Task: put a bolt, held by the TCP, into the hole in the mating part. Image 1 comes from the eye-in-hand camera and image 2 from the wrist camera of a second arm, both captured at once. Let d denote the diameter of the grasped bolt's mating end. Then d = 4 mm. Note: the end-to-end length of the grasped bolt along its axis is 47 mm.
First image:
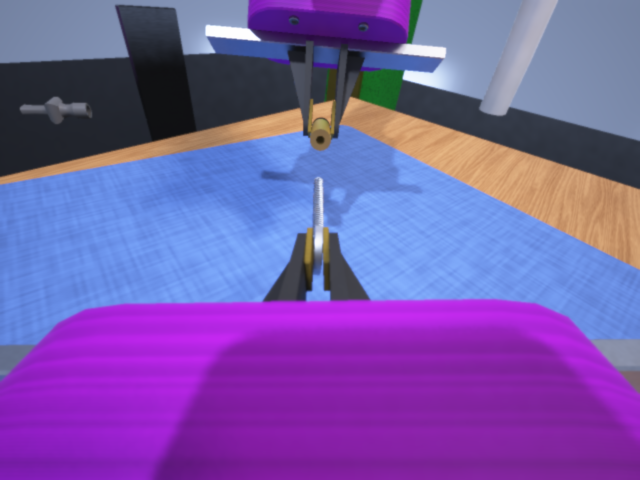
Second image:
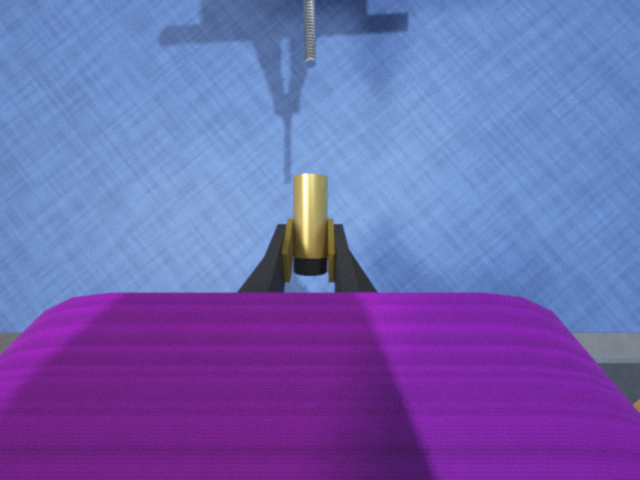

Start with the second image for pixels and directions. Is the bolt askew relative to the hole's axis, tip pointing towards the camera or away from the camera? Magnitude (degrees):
Towards, 12 degrees
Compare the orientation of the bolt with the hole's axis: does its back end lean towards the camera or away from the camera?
Away
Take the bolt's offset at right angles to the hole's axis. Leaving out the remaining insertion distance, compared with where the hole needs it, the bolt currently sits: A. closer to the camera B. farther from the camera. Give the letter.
B
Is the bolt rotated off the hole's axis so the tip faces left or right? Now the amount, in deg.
Right, 1 degree
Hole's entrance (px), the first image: [320, 140]
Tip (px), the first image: [318, 181]
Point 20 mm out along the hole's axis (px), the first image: [319, 152]
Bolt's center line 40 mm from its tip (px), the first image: [317, 253]
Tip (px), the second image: [310, 64]
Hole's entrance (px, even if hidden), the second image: [310, 176]
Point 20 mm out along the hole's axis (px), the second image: [310, 109]
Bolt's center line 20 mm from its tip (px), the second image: [309, 9]
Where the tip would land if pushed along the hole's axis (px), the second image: [310, 179]
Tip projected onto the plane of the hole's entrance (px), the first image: [319, 153]
